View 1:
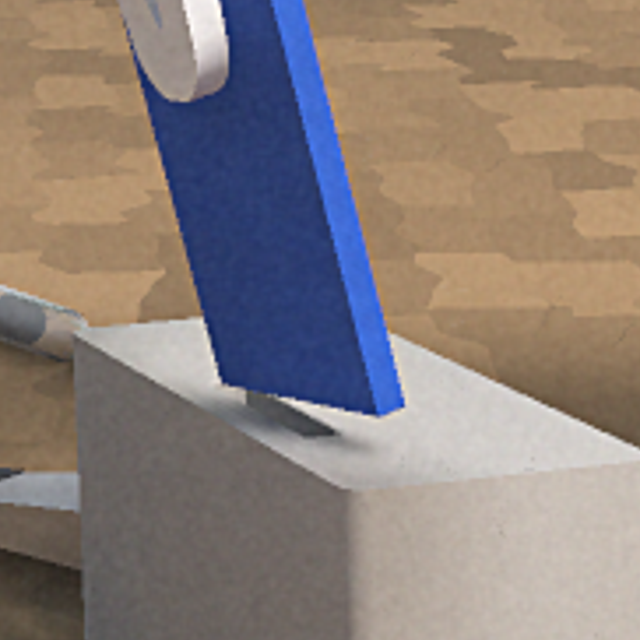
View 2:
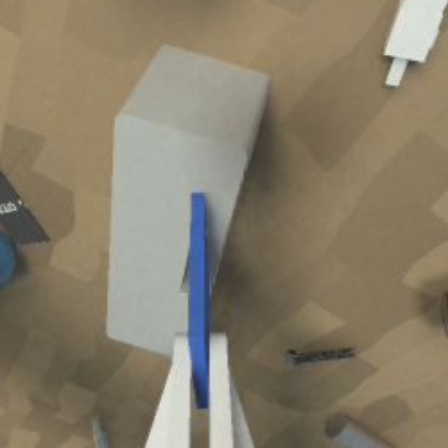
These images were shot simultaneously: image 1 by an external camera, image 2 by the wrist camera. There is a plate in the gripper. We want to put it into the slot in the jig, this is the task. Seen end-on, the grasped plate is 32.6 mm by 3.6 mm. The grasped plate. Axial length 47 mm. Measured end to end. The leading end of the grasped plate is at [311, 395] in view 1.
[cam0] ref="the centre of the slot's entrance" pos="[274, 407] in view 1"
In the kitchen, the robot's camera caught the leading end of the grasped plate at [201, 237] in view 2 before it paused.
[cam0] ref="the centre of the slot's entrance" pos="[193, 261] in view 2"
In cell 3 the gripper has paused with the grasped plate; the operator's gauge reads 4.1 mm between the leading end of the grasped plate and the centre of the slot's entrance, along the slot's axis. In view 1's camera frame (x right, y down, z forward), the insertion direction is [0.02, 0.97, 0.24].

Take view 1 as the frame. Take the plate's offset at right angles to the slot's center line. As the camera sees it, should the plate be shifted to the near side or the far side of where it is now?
the far side
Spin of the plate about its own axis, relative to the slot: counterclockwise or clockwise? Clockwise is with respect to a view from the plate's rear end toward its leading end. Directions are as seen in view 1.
Counterclockwise
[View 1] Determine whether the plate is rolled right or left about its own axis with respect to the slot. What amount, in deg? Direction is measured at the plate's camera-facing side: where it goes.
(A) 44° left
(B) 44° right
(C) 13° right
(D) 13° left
C
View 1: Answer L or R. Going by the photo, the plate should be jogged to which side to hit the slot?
L
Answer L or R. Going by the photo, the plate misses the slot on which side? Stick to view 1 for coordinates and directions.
R
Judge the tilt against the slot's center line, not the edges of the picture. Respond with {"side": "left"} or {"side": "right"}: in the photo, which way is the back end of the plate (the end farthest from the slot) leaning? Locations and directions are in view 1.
{"side": "left"}
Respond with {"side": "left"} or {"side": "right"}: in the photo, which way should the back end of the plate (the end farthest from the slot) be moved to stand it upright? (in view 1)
{"side": "right"}
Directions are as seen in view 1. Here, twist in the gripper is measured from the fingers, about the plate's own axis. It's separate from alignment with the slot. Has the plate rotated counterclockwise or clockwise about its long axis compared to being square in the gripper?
Counterclockwise
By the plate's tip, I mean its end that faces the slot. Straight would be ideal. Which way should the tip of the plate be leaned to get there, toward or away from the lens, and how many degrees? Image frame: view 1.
Toward the lens, 5°
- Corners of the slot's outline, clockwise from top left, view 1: [208, 382], [245, 379], [345, 433], [306, 437]
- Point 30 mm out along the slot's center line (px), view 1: [266, 142]
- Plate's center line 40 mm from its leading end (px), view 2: [200, 351]
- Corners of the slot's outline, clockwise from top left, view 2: [195, 219], [210, 224], [192, 296], [180, 292]
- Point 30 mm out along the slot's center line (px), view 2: [168, 333]
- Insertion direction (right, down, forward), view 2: [0.23, -0.77, 0.60]
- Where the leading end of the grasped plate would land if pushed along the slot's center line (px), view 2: [204, 227]
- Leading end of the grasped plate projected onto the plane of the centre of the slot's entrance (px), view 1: [312, 432]
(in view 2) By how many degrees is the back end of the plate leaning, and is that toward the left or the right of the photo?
13°, toward the right.
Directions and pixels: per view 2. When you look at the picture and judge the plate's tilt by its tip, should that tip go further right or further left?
The tip should go further right.
